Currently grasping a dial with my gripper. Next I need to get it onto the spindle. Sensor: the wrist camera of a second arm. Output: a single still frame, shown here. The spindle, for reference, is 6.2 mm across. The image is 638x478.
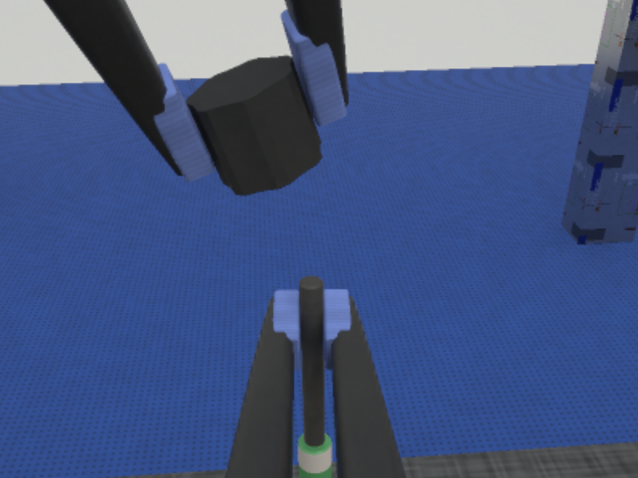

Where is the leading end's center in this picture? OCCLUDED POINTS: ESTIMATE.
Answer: (273, 166)
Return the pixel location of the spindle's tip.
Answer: (310, 280)
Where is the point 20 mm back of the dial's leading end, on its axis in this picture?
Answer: (239, 82)
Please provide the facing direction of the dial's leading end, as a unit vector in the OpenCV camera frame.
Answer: [0.32, 0.73, 0.60]
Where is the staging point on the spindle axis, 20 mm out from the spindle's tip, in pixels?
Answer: (309, 207)
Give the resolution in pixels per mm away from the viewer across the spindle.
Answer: 2.1
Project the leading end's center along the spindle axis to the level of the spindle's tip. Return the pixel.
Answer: (279, 279)
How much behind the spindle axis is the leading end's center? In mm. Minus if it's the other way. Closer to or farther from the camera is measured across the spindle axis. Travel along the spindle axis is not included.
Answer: 1
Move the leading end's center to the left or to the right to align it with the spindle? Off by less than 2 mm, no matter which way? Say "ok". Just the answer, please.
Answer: Right
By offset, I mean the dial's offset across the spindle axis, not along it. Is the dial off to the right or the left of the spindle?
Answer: It's off to the left.
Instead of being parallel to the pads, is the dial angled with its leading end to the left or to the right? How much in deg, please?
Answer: 0°
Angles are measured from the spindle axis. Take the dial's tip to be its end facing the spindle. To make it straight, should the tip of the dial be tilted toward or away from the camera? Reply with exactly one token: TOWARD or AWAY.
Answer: TOWARD
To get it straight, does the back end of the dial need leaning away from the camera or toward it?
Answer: Away from the camera
